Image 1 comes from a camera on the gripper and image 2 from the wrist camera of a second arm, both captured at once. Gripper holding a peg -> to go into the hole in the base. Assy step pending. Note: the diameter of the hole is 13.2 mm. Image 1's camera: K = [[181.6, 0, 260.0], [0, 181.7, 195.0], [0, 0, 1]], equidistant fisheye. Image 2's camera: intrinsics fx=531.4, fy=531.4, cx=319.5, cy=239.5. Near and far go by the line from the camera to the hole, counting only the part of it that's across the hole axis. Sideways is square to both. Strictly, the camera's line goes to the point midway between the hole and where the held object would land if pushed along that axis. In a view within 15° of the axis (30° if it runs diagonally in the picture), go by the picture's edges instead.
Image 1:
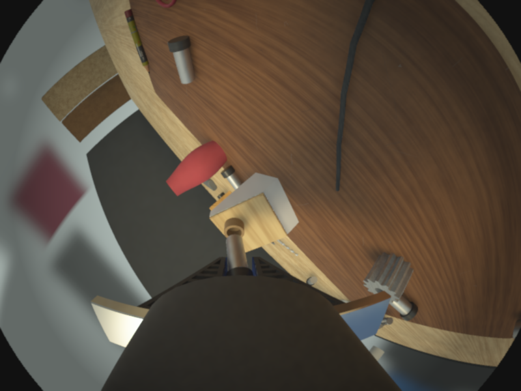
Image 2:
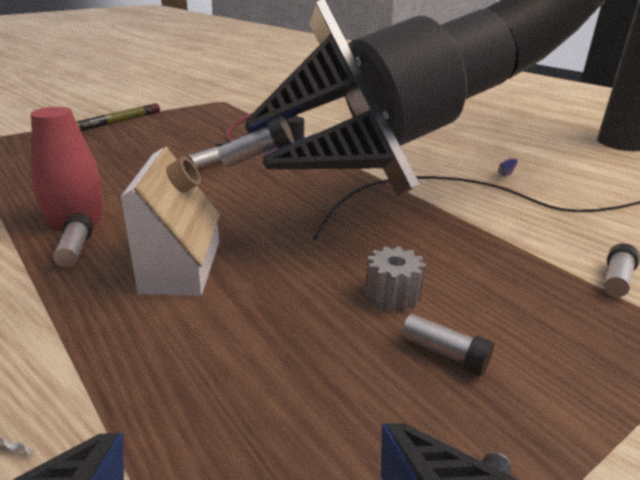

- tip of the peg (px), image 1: (234, 240)
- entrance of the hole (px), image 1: (234, 232)
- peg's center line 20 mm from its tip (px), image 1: (237, 260)
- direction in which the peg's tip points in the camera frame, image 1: [-0.20, -0.48, 0.85]
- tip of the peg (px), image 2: (223, 157)
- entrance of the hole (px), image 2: (190, 170)
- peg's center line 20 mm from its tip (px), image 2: (254, 144)
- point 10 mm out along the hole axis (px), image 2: (205, 161)
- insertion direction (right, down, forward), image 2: [-0.86, 0.44, 0.26]
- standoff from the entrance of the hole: 18 mm
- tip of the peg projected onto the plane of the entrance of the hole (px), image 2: (199, 172)
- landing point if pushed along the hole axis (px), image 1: (234, 225)
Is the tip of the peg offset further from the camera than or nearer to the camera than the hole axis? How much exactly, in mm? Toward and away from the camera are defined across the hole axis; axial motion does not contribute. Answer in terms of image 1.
nearer, 9 mm
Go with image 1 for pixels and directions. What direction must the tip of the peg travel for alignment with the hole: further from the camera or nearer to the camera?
further
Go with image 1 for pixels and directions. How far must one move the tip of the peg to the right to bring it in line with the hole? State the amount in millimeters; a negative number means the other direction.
0
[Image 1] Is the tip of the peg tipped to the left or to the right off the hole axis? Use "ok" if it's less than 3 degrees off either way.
left
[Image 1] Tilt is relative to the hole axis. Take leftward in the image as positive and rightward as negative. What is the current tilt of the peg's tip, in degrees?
6°
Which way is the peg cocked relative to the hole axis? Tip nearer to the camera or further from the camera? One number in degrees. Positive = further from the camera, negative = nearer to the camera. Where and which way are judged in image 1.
+4
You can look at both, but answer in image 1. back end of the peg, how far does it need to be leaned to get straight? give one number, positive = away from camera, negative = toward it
+4°
